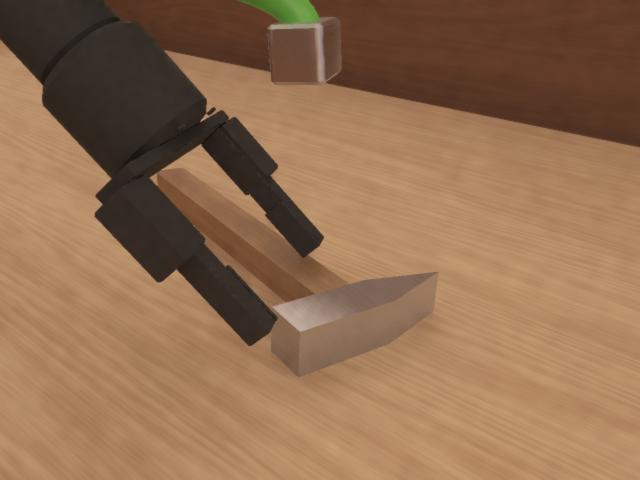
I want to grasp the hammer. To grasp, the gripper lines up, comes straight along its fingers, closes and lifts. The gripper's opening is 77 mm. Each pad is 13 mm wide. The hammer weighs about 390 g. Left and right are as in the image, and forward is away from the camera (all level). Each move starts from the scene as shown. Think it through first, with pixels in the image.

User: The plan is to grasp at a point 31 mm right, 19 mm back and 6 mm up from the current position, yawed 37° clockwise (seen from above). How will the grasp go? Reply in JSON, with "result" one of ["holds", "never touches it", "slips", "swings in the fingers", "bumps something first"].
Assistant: Open fingertips: [290, 322] and [416, 274]
Their height above the table: 31 mm
Way in: clear.
Between the pads: nothing. They close 4 mm to the side of it.
Answer: {"result": "never touches it"}

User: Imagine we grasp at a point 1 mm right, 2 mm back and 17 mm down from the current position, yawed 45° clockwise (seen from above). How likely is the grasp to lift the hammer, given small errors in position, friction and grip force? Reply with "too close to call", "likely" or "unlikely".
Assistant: Open fingertips: [220, 336] and [357, 298]
Their height above the table: 9 mm
Way in: clear.
The fingers overlap it by 19 mm from their tips.
Width at the pads: 21 mm
Once gripped, the pads press on it head-on.
Weight: about 390 g
Center of mass: [332, 305]
The pads can hold that.
Answer: likely

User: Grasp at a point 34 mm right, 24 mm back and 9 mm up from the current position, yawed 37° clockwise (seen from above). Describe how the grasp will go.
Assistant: Open fingertips: [298, 323] and [425, 274]
Their height above the table: 34 mm
Way in: clear.
Between the pads: nothing. They close 8 mm to the side of it.
Answer: The fingers miss it, and close on air.

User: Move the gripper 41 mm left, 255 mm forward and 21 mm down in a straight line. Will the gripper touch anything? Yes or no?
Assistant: Path of the gripper's tip: [292, 284] to [255, 162]
Height above the table: 26 mm to 5 mm
After 97 mm, a finger hits the hammer at [253, 246].
Answer: Yes

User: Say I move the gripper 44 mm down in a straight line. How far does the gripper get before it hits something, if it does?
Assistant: Path of the gripper's tip: [292, 284] to [289, 360]
Height above the table: 26 mm to -19 mm
After 4 mm, a finger hits the hammer at [303, 264].
Answer: About 4 mm

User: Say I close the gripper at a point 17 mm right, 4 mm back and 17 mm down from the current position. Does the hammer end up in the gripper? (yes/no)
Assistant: Open fingertips: [304, 364] and [340, 284]
Their height above the table: 9 mm
Way in: a finger hits the hammer at [311, 265].
Answer: no
